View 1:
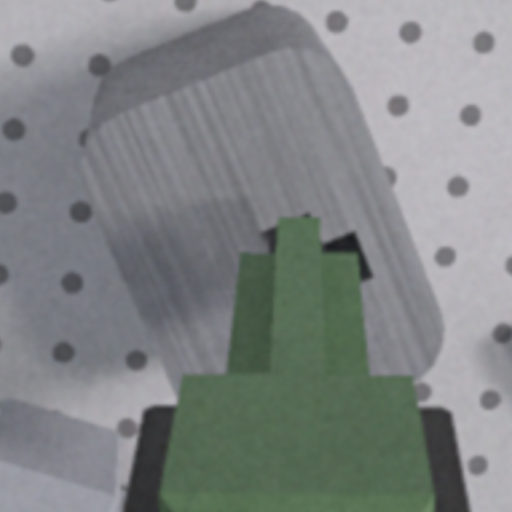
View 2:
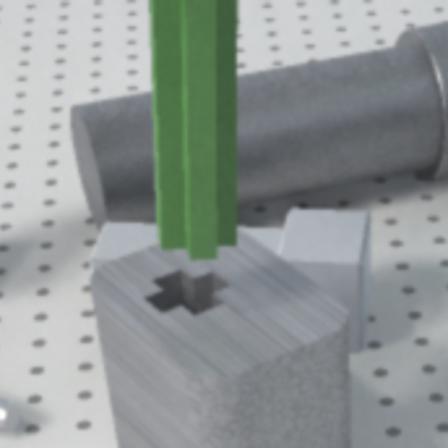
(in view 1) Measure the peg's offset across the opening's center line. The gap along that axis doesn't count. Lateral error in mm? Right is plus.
-0.8 mm

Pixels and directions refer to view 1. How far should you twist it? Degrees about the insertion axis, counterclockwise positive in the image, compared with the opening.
+22

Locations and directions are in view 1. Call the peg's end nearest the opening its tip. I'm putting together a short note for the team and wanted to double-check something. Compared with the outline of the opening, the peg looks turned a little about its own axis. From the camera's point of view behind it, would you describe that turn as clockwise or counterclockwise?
Clockwise

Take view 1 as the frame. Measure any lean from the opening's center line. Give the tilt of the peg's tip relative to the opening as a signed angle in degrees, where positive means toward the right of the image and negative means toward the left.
+6°

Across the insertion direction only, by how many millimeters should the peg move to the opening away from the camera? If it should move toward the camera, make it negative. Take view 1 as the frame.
+4.9 mm
